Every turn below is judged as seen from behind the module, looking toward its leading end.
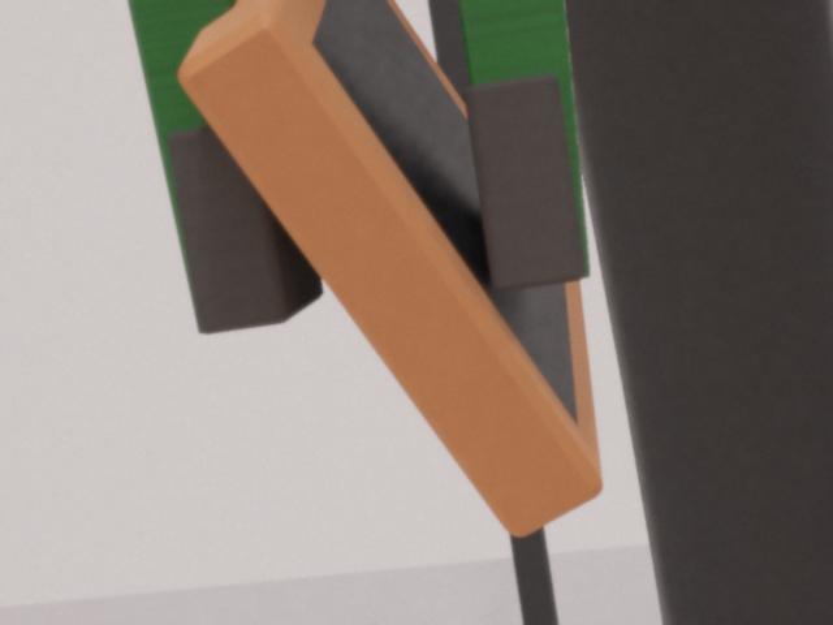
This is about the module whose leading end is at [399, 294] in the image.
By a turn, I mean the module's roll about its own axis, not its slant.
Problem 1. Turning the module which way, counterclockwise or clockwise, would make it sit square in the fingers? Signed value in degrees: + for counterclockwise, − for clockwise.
24
